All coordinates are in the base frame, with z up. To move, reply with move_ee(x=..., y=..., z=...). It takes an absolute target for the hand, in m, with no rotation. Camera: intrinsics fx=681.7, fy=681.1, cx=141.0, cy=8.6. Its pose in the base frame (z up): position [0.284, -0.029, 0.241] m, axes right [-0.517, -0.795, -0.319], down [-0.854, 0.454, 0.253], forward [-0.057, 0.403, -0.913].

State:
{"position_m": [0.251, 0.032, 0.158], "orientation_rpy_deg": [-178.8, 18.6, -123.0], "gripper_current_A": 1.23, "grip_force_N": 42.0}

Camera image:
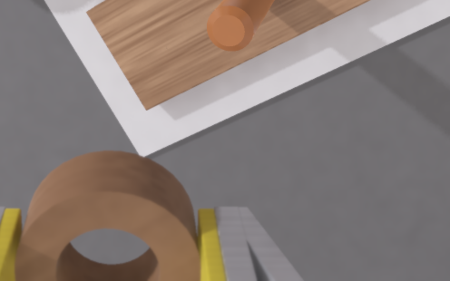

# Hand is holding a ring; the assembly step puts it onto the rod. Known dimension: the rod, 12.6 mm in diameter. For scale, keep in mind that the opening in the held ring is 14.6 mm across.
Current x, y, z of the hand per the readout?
[0.251, 0.032, 0.158]
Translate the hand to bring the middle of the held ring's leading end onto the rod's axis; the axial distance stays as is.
move_ee(x=0.256, y=0.027, z=0.158)
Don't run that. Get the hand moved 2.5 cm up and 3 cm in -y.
move_ee(x=0.251, y=0.002, z=0.183)
